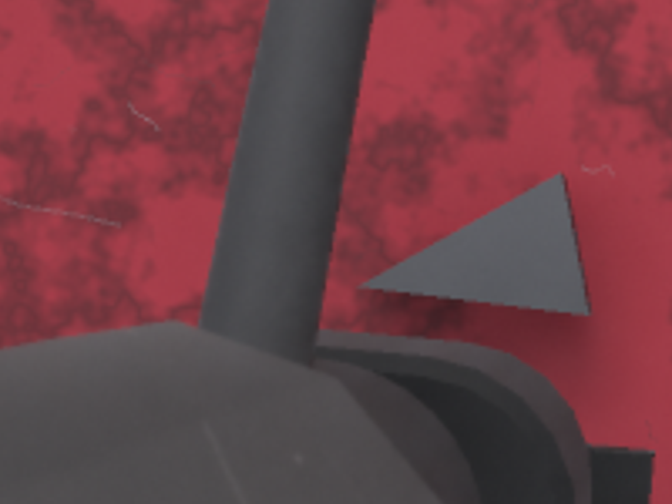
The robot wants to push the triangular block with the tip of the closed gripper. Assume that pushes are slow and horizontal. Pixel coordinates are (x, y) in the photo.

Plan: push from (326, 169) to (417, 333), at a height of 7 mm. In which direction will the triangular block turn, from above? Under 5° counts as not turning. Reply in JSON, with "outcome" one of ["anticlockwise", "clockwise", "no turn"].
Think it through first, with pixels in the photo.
In the photo, it goes mostly down.
The center of mass is at (506, 258).
The push's line passes left of the center of mass.
Pushing down, left of the center of mass, turns it counterclockwise.
Answer: {"outcome": "anticlockwise"}
